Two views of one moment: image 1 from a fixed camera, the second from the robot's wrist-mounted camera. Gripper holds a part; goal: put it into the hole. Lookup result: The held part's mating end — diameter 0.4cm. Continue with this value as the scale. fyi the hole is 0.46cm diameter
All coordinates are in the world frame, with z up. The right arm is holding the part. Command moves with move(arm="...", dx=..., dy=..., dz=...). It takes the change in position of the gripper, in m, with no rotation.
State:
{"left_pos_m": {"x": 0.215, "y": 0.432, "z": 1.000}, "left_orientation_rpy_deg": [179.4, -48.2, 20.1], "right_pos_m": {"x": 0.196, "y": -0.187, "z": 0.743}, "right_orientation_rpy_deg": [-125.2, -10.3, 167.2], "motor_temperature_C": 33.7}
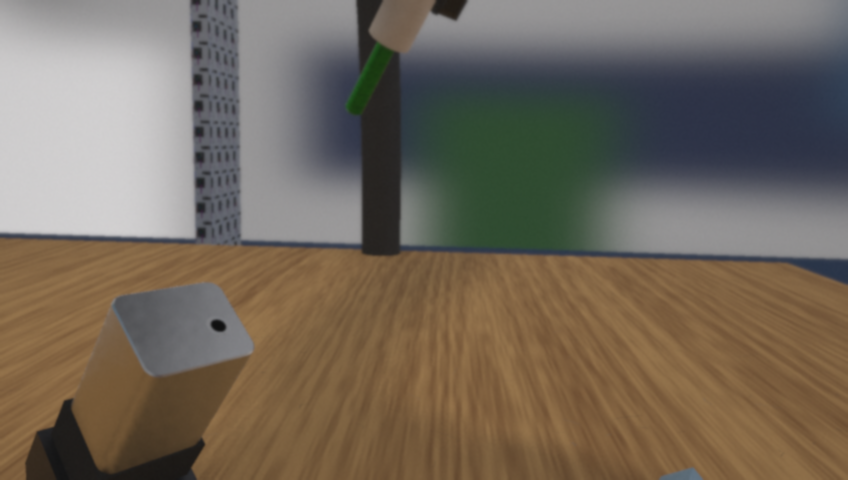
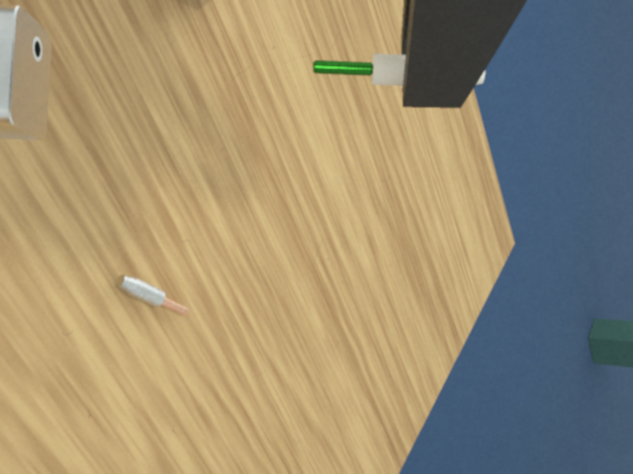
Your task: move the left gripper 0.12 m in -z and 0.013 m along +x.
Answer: move(arm="left", dx=0.013, dy=0.000, dz=-0.120)

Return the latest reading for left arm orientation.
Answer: [179.4, -48.2, 20.1]
